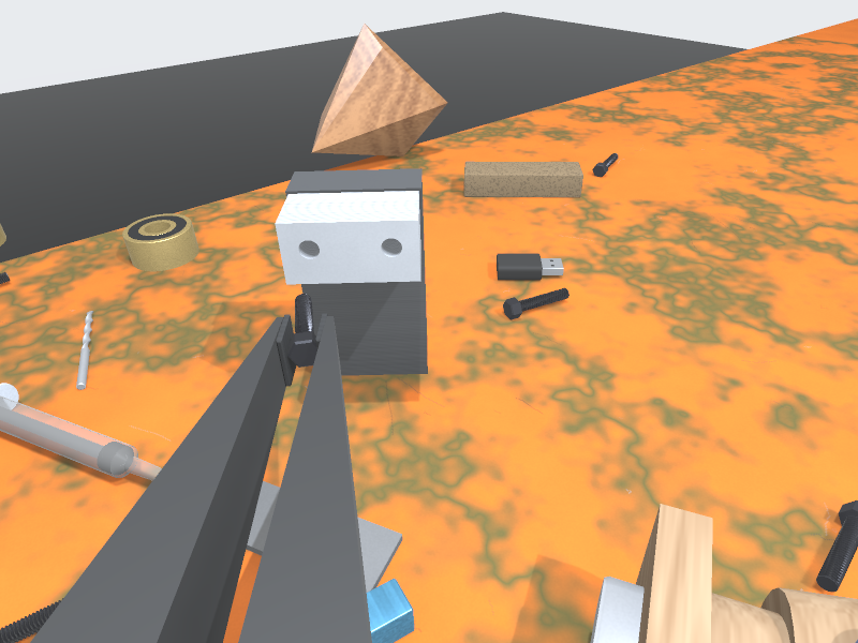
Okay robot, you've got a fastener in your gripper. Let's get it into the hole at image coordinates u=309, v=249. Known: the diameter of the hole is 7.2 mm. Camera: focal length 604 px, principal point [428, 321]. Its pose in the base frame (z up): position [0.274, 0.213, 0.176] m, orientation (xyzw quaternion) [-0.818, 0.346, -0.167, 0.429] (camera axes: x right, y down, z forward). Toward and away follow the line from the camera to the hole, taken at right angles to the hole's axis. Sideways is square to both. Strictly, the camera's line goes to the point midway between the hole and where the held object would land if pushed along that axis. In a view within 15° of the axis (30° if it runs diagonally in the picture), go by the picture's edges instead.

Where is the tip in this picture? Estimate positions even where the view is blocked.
[303, 300]
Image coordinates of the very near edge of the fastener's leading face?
[305, 293]
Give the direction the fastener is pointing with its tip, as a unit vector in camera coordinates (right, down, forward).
[-0.20, -0.49, 0.85]
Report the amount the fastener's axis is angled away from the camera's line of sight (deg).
28
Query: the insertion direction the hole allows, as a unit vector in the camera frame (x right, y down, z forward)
[-0.01, -0.58, 0.82]
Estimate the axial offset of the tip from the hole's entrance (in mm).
5.6
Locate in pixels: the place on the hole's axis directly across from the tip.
[306, 257]
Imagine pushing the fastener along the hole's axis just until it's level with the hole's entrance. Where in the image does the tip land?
[305, 292]
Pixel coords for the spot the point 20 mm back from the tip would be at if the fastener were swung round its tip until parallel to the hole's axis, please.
[293, 334]
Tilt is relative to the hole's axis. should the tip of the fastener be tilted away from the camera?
no
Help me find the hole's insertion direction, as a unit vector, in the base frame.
[0.70, 0.71, 0.00]
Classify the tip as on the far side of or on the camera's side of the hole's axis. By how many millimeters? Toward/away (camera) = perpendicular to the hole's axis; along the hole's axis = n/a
17.3 mm to the far side
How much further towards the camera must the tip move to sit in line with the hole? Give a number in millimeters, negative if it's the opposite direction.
17.3
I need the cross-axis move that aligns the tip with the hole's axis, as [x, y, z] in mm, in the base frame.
[2.5, -2.5, 17.2]
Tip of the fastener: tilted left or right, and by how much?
Left by 8°
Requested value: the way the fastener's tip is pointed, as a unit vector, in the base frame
[0.55, 0.83, -0.08]
